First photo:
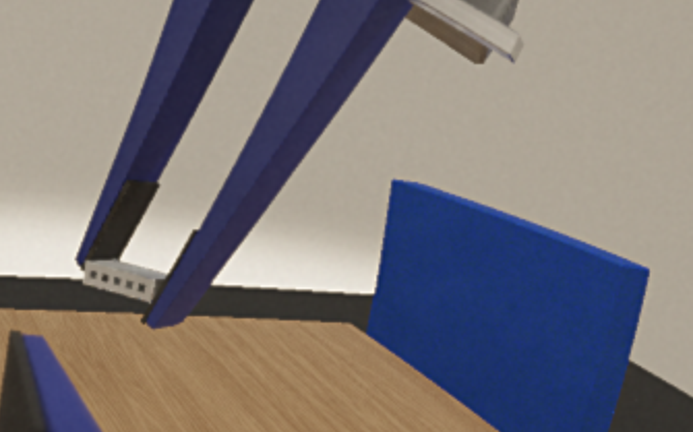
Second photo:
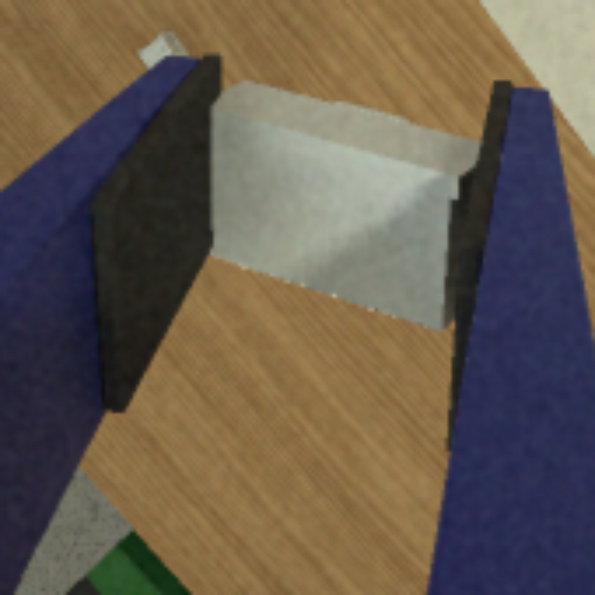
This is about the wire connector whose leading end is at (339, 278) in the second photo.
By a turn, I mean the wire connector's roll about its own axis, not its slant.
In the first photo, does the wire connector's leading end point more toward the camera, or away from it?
toward

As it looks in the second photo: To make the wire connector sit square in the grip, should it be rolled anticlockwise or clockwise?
anticlockwise

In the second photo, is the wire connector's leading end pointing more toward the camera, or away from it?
away

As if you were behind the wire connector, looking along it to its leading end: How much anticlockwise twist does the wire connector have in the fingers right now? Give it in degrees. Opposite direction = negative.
-22.6

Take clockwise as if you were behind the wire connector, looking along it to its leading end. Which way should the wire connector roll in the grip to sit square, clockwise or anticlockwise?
anticlockwise

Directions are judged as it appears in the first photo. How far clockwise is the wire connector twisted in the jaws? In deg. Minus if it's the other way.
-22.6
